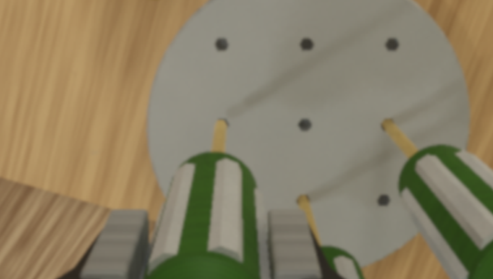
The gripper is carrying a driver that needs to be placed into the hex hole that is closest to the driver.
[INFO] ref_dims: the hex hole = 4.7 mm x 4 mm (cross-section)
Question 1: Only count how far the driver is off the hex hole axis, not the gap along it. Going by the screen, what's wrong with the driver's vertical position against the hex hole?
It's high

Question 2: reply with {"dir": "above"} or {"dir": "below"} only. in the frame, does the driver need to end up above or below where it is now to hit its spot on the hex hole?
{"dir": "below"}

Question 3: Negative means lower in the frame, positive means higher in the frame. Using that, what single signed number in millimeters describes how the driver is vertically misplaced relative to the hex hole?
+2.4 mm
